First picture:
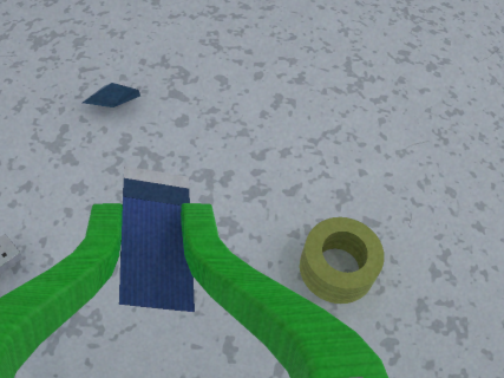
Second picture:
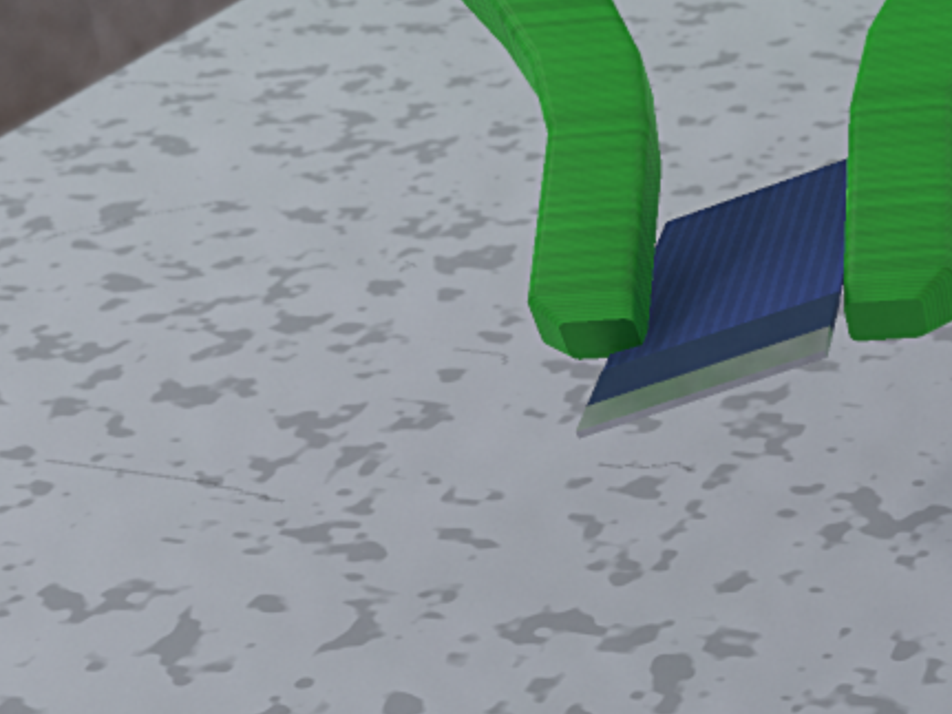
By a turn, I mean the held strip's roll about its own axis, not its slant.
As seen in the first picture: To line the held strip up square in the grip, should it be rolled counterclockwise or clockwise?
Counterclockwise
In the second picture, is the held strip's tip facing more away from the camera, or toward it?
Toward
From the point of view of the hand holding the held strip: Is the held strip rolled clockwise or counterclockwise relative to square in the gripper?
Clockwise
